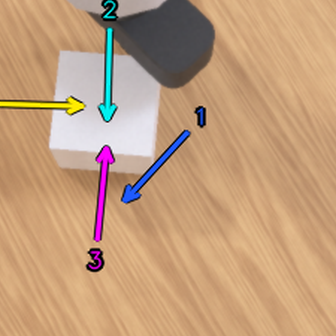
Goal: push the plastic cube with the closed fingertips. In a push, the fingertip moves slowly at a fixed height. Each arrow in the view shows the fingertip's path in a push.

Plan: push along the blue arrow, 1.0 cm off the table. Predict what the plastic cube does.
It slides, and turns clockwise by about 30° (seen from above).
